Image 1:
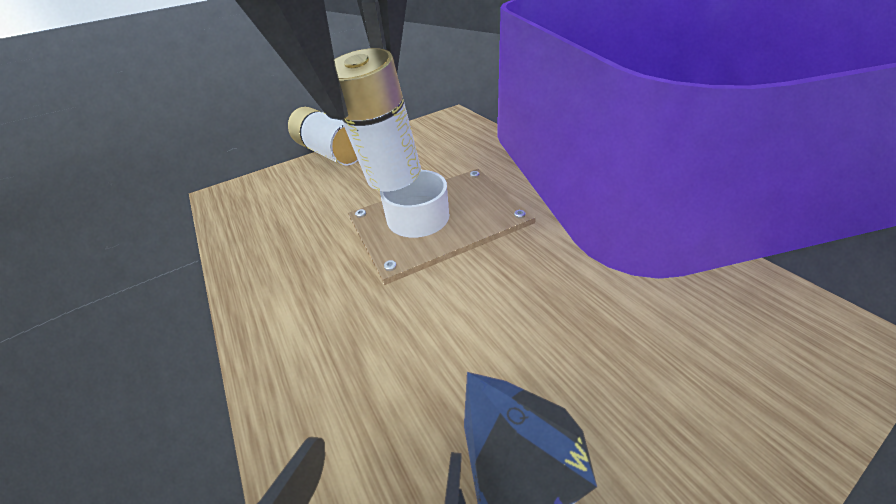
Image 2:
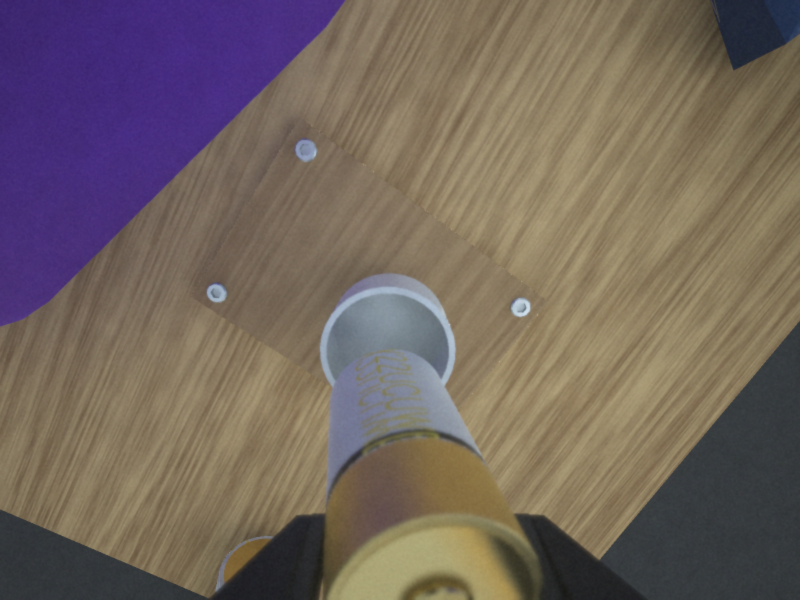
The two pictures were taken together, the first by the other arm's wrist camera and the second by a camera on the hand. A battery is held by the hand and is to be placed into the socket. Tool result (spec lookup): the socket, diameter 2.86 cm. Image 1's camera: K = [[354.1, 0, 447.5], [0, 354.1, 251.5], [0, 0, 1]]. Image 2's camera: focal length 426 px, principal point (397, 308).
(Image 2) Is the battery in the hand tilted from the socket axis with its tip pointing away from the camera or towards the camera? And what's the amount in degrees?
1 deg towards
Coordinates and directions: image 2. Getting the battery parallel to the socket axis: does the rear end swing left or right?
left
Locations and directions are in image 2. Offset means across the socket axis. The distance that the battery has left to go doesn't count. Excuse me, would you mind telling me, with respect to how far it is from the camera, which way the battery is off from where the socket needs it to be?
Too far from the camera
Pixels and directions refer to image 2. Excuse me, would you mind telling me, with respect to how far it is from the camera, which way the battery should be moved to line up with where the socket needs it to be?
Nearer the camera
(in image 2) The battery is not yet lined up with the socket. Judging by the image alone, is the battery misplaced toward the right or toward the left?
Toward the right
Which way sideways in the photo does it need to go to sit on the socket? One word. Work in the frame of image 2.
left
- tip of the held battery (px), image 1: (393, 173)
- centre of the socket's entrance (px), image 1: (413, 187)
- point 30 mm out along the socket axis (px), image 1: (403, 125)
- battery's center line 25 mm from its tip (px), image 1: (377, 125)
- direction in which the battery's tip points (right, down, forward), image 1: [0.15, 0.64, 0.76]
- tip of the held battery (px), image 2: (387, 402)
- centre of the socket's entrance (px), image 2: (387, 353)
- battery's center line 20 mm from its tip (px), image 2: (400, 454)
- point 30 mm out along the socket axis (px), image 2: (383, 417)
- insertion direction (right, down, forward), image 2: [0.00, -0.25, 0.97]
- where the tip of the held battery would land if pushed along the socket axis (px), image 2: (388, 391)
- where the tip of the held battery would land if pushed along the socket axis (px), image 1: (395, 183)
